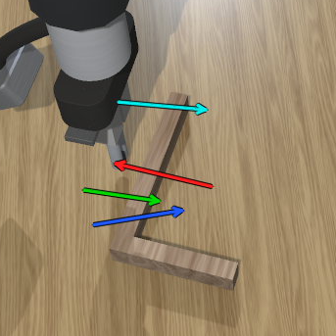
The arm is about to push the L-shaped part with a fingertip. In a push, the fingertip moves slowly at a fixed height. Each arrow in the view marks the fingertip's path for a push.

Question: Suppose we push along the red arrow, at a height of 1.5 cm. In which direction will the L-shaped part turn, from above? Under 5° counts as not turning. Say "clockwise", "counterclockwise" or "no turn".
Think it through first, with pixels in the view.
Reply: The push goes from (211, 186) to (115, 163).
In the view, it goes mostly left.
The center of mass is at (162, 204).
The push's line passes above the center of mass.
Pushing left, above the center of mass, turns it counterclockwise.
Answer: counterclockwise
